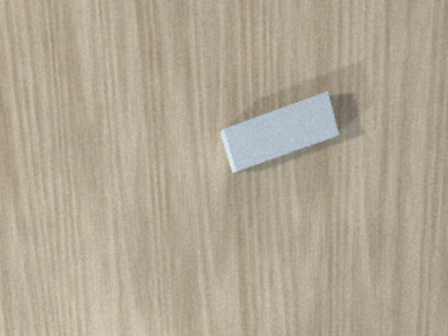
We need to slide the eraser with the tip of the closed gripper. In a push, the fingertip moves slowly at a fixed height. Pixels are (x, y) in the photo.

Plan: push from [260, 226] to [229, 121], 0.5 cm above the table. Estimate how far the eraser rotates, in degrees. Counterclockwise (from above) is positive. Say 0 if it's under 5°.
-49
